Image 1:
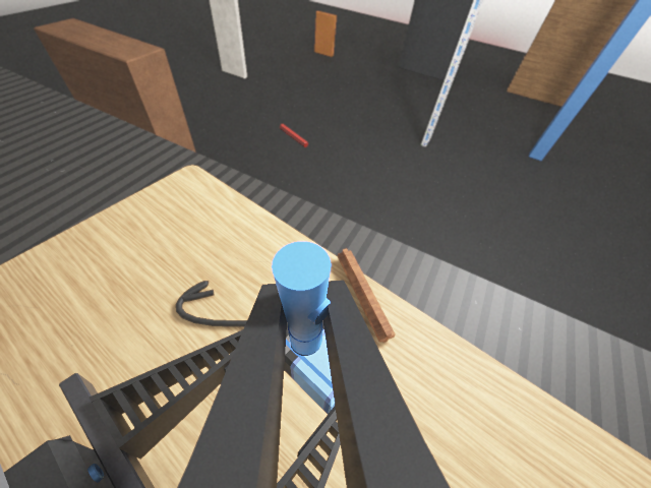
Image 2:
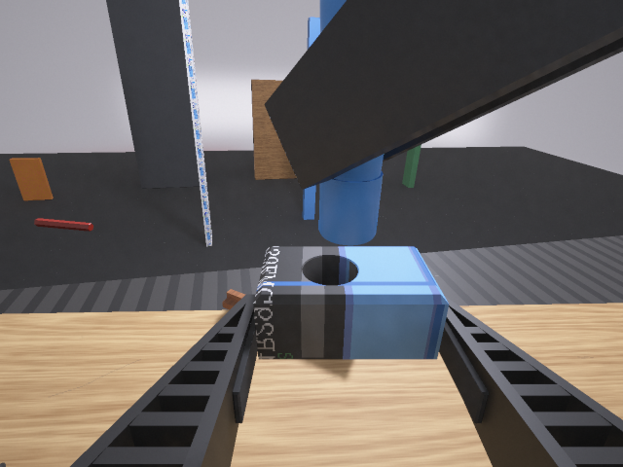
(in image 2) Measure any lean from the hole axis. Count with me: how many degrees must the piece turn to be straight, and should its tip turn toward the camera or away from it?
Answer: 3 degrees, toward the camera.
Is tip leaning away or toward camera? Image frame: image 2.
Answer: away
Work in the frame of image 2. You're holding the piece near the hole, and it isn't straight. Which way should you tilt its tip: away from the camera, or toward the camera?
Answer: toward
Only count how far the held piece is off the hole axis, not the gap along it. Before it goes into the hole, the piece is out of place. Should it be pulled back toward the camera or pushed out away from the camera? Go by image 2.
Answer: Pushed out
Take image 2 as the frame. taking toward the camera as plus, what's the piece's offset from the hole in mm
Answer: +2.5 mm
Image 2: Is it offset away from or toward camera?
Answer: Toward
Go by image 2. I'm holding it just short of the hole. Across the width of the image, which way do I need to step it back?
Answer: To the left.
